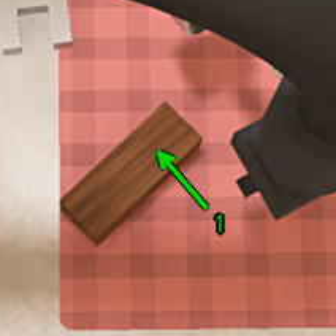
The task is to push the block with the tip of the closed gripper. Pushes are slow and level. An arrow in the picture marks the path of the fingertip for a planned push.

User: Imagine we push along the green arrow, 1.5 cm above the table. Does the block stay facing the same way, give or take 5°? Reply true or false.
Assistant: false
